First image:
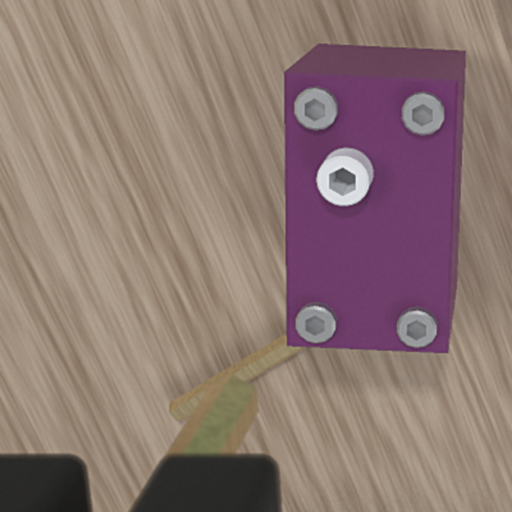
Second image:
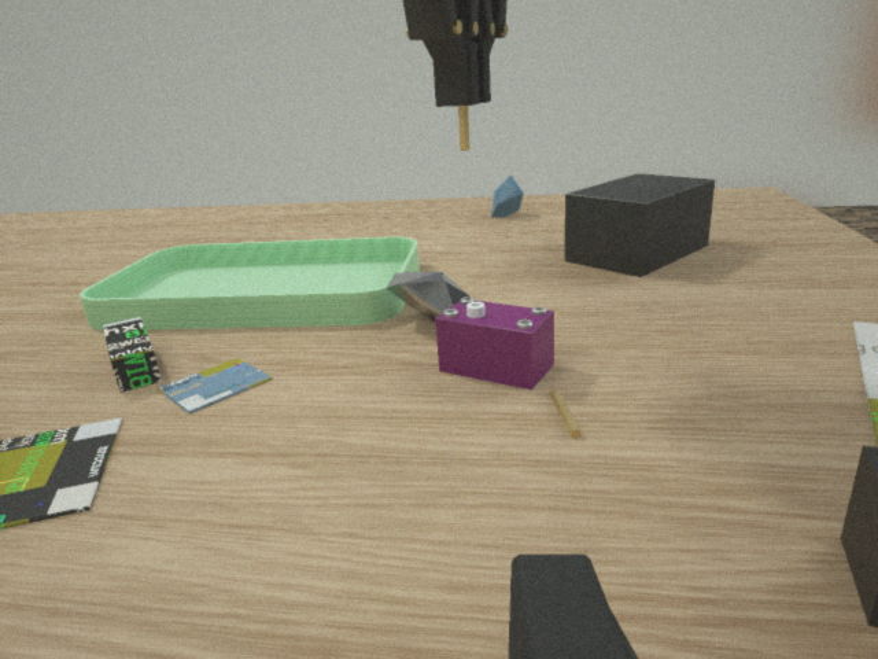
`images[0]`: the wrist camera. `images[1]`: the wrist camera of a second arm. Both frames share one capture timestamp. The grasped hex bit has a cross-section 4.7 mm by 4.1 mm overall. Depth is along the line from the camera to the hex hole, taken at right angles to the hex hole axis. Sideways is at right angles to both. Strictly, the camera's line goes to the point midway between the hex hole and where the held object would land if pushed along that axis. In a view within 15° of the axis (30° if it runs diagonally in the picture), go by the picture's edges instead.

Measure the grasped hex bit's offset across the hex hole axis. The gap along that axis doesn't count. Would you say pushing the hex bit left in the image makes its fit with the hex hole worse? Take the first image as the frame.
No
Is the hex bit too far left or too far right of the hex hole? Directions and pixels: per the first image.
right
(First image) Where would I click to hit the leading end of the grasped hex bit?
(235, 396)
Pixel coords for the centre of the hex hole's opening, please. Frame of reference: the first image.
(342, 181)
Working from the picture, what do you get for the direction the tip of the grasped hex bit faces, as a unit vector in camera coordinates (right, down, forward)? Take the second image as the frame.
[0.06, 0.89, 0.44]
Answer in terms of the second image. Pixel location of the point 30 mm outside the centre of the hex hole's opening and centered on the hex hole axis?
(472, 243)
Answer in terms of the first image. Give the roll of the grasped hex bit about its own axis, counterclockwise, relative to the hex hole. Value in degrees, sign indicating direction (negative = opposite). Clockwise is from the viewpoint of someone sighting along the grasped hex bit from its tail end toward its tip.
3
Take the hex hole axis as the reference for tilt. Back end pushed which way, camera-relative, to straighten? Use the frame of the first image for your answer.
Toward the camera.
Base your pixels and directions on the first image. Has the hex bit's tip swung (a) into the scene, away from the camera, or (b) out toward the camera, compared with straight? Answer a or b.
b
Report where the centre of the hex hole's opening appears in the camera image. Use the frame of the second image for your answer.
(475, 304)
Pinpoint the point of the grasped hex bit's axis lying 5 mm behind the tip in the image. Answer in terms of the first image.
(214, 431)
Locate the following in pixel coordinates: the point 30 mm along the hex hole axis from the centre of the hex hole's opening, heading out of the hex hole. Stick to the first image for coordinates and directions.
(302, 253)
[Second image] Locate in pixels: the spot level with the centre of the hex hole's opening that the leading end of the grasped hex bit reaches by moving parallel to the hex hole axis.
(471, 301)
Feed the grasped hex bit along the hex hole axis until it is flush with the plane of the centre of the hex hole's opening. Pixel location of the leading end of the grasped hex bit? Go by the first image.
(361, 161)
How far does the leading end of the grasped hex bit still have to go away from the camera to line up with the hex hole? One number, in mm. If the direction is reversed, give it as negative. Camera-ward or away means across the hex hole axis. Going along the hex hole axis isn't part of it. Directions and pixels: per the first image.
4.5
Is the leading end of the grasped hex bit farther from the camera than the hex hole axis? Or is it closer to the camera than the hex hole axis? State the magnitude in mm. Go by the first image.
Closer, 4.5 mm
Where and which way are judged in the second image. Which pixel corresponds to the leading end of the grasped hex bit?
(464, 150)
